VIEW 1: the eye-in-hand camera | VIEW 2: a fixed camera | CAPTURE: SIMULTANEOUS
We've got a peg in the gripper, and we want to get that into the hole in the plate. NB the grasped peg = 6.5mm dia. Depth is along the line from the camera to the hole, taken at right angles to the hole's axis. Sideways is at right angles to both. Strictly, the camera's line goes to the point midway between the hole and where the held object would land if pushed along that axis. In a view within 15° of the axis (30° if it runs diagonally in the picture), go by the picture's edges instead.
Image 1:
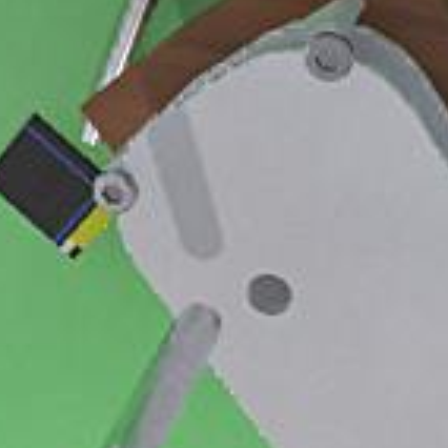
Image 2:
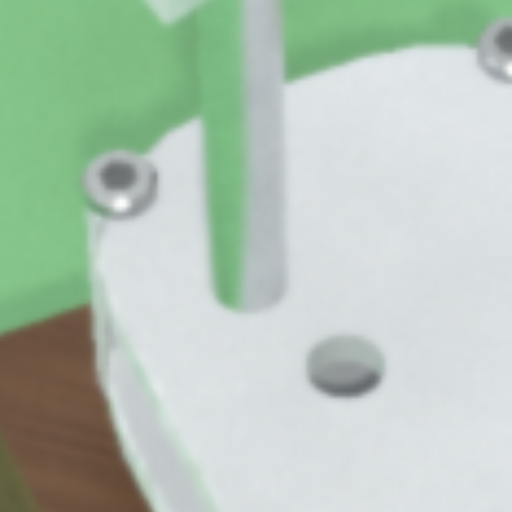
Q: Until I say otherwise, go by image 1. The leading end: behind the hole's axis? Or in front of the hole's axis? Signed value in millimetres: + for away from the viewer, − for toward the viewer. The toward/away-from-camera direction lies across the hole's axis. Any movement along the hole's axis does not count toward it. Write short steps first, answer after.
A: Image 1: leading end at [199, 323], hole at [269, 295]
Image 2: leading end at [248, 282], hole at [345, 366]
Let g be the gap along the axis, d the offset away from image 1's camera, and s the offset to the right in image 1
s ≈ -7.0 mm
In image 1 it looks 7.7 mm out along the axis: 0.49 g + 0.87 d + 0.04 s = 7.7
In image 2 it looks 6.8 mm out along the axis: 0.62 g - 0.65 d - 0.45 s = 6.8
Solving: g = 9.7 mm, d = 3.7 mm
Answer: +3.7
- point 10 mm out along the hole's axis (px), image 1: [254, 327]
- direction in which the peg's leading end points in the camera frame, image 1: [0.29, -0.56, 0.77]
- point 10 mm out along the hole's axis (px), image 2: [345, 289]
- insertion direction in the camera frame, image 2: [-0.03, 0.57, 0.82]
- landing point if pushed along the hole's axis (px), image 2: [251, 356]
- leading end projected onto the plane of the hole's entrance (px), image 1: [217, 292]
